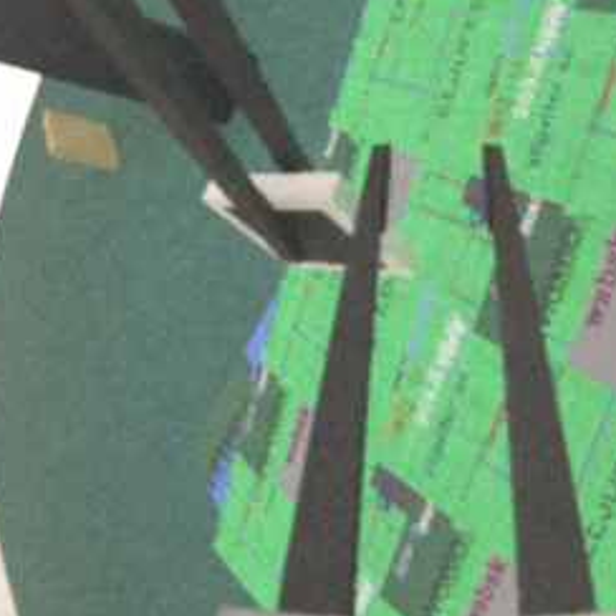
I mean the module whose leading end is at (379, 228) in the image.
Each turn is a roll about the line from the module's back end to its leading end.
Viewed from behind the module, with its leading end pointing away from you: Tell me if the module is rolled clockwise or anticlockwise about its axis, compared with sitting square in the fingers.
clockwise
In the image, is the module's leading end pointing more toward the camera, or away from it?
toward
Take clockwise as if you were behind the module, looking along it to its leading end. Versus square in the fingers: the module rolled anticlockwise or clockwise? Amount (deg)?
clockwise, 13°
